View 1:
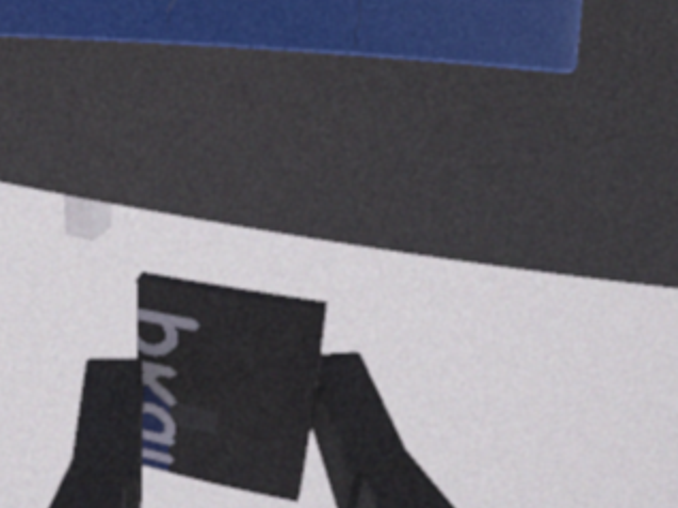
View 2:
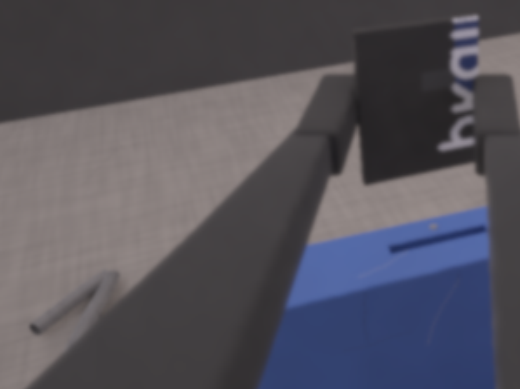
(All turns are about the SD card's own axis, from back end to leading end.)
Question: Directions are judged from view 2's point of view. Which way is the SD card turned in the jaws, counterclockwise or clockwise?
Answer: counterclockwise
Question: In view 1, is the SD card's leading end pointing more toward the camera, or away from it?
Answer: toward
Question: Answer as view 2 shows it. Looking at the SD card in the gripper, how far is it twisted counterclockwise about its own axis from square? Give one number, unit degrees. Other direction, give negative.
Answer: +22
